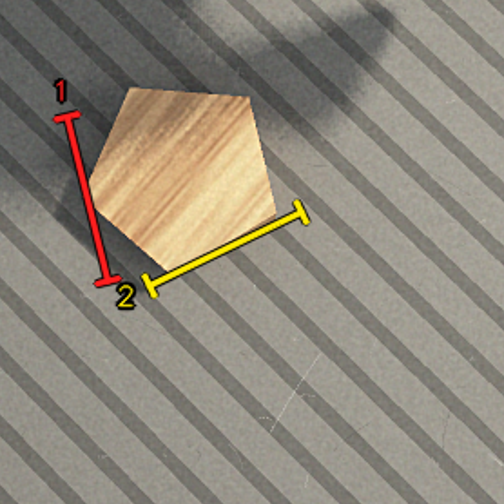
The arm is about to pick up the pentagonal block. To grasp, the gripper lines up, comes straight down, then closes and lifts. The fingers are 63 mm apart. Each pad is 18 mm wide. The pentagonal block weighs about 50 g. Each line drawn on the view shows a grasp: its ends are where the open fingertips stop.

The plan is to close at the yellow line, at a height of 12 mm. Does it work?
Yes.
